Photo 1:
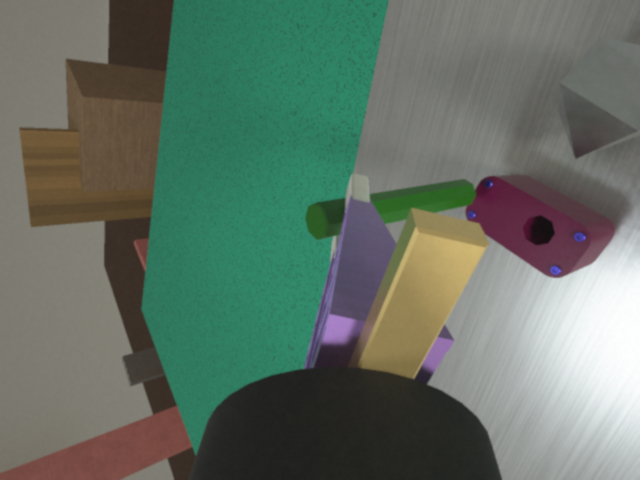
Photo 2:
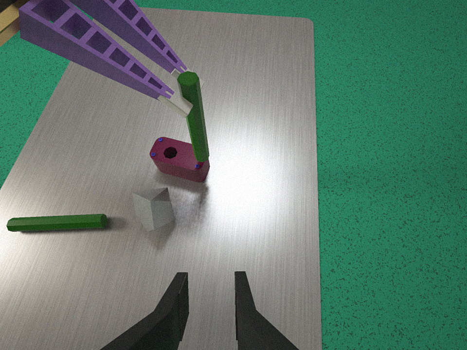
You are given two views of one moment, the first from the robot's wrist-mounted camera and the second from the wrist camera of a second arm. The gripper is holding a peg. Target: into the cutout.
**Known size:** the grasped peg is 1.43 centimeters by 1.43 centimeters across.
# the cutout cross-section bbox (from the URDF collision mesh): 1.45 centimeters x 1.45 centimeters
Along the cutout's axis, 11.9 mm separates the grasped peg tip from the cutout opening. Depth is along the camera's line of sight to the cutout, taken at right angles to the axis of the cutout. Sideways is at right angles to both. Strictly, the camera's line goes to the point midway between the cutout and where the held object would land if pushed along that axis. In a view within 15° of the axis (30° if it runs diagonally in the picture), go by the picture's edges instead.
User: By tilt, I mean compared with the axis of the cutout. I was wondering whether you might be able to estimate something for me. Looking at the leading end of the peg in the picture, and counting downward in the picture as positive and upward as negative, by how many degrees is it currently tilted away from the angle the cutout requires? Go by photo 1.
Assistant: -3.0°
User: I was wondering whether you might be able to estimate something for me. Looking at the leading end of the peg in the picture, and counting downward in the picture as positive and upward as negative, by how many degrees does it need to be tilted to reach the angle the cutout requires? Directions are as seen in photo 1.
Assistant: +3.0°
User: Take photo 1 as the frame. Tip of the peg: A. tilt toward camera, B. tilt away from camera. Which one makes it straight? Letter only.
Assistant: B
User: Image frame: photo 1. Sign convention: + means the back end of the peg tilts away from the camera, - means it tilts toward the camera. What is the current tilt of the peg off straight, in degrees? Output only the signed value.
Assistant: +2.2
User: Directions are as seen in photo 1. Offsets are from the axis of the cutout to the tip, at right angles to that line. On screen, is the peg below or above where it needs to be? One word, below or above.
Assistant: above
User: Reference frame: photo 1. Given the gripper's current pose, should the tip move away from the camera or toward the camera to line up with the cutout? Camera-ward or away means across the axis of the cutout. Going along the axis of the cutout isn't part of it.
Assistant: toward
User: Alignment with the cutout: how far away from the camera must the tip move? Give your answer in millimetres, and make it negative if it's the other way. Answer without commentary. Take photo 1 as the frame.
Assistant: -29.7
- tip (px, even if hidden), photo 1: (464,192)
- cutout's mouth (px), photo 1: (538,230)
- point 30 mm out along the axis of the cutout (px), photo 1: (508,237)
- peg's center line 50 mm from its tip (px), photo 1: (401,205)
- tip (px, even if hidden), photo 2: (202,156)
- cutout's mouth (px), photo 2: (170,152)
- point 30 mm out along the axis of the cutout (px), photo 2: (163,137)
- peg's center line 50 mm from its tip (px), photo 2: (196,125)
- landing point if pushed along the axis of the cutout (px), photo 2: (203,161)
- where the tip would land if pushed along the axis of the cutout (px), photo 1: (475,191)
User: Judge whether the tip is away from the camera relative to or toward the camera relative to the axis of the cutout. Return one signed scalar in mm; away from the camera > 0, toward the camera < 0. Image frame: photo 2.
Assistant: -24.3
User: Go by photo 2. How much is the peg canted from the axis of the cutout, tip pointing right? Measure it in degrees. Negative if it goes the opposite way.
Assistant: -2.0
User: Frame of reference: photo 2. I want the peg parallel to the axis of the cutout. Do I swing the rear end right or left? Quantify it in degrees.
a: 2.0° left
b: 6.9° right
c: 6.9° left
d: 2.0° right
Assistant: a
